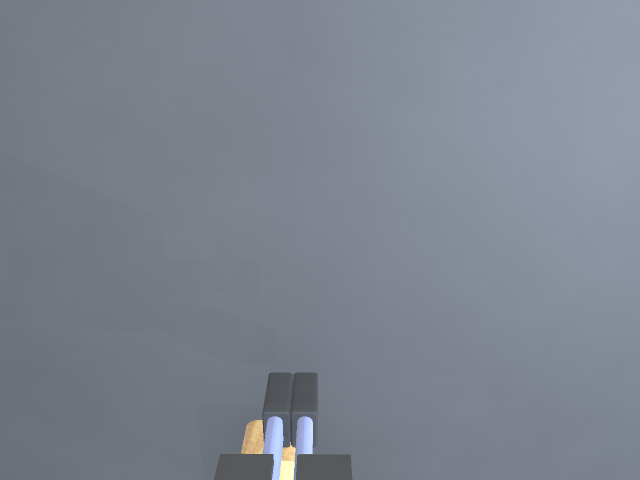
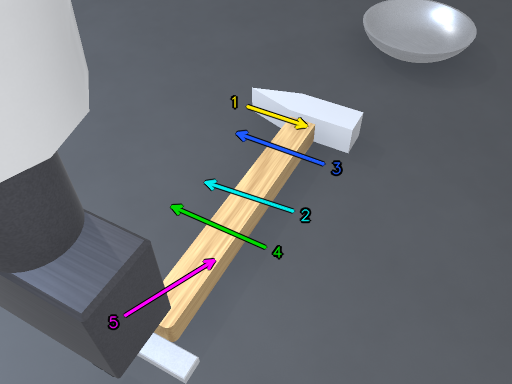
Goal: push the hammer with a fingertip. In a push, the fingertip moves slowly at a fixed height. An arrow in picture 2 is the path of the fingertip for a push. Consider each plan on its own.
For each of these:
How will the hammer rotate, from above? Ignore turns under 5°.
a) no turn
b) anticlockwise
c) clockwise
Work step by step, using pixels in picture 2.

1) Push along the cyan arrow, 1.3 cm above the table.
Center of mass: (304, 128)
Path: (292, 211) to (206, 182)
Looking along the push, its line passes 9.5 cm left of the center of mass.
Pushing on the left turns it clockwise.
Answer: c

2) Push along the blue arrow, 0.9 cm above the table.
Center of mass: (304, 128)
Path: (323, 163) to (237, 133)
Looking along the push, its line passes 3.0 cm left of the center of mass.
Pushing on the left turns it clockwise.
Answer: c
